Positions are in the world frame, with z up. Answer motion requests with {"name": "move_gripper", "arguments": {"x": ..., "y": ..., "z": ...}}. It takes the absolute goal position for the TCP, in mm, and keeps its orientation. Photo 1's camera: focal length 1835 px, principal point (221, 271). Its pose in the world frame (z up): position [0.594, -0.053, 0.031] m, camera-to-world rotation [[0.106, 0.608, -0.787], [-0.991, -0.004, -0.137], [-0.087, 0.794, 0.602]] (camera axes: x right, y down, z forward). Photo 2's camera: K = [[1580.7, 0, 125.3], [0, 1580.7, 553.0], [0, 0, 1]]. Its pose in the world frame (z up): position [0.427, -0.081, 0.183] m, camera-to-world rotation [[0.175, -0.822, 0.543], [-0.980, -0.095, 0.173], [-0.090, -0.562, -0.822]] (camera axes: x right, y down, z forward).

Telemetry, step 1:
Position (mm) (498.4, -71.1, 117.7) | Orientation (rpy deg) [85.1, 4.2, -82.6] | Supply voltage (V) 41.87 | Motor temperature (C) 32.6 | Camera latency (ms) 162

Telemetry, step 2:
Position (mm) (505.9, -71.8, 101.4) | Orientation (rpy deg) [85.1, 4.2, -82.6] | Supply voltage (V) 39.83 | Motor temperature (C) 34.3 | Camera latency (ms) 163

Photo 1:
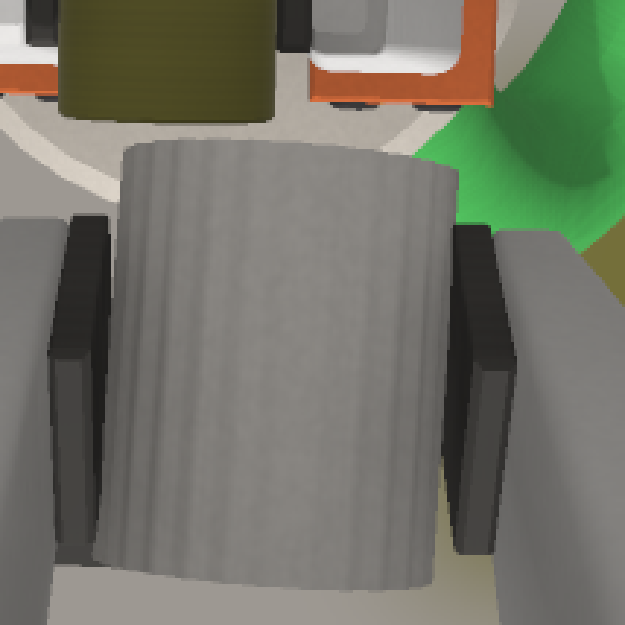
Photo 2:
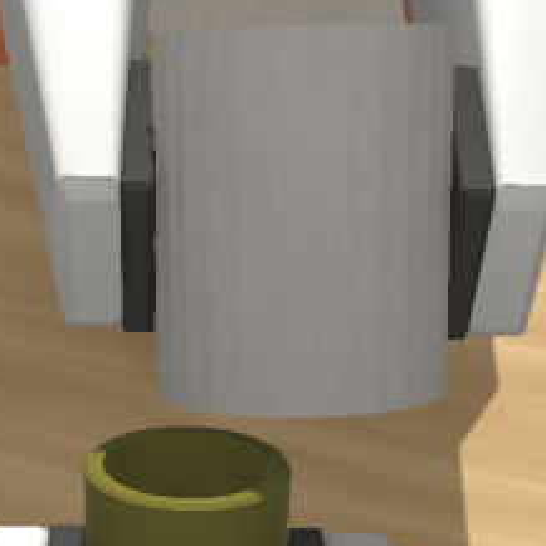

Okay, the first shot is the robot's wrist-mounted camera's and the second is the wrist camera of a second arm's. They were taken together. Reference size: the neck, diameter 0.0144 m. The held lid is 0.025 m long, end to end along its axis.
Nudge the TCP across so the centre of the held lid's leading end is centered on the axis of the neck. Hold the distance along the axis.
{"name": "move_gripper", "arguments": {"x": 497.4, "y": -65.1, "z": 106.3}}
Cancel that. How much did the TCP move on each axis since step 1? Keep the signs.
(7.5, -0.7, -16.3)
